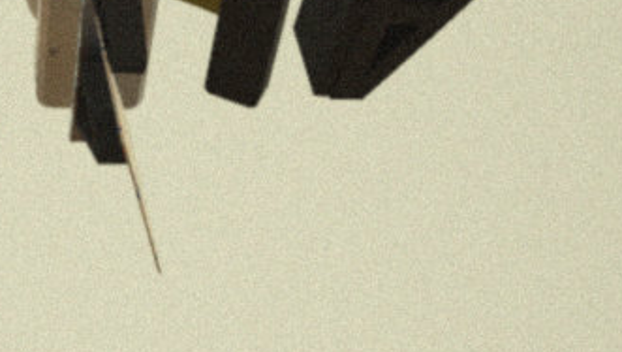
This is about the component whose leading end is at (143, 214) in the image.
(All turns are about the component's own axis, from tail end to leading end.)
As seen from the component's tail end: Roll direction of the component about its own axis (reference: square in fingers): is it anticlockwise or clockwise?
Clockwise
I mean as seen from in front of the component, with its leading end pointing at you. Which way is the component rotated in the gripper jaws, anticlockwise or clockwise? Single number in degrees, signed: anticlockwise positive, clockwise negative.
20.0
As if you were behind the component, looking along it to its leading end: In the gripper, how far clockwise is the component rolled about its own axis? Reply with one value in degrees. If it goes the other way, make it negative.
20.0
